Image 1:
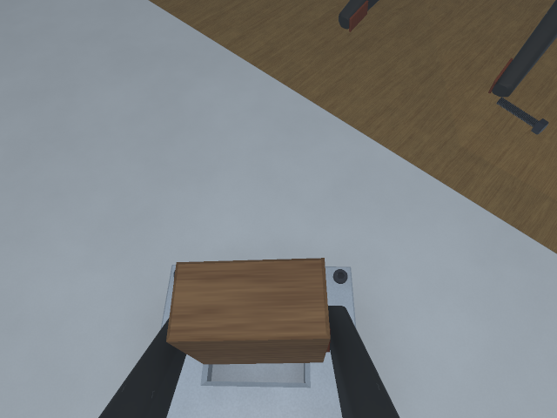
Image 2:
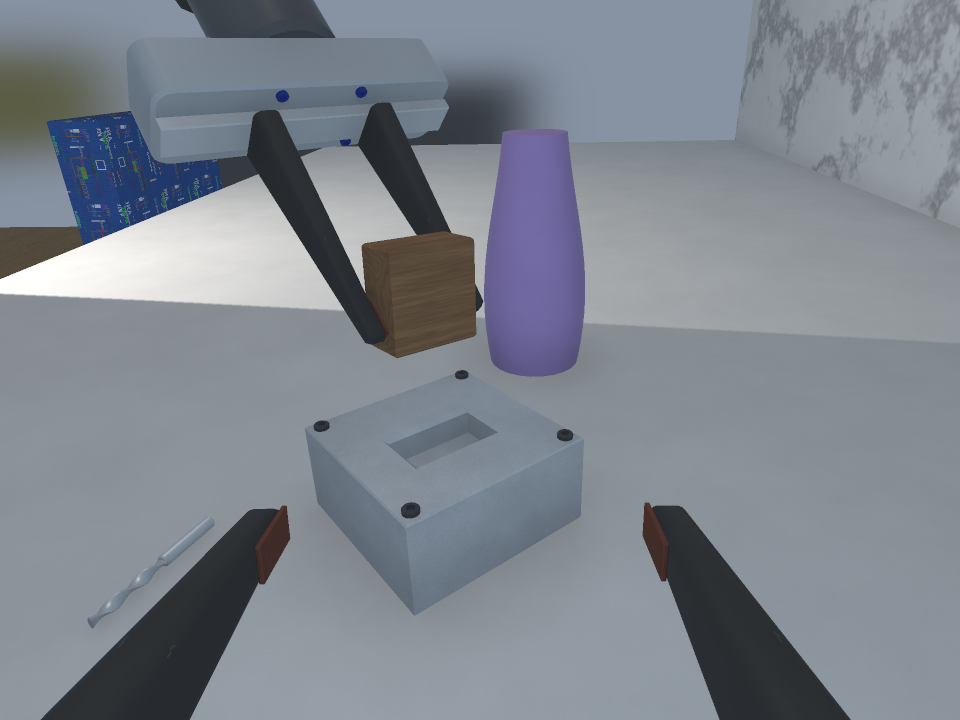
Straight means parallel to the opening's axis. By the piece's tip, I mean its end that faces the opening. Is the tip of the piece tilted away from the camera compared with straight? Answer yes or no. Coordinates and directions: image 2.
no
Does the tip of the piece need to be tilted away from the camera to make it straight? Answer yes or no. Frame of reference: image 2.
yes
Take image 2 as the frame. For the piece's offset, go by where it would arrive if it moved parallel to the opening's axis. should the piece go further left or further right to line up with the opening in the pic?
further right
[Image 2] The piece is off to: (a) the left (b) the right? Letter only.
a
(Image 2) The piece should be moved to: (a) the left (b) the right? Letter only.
b
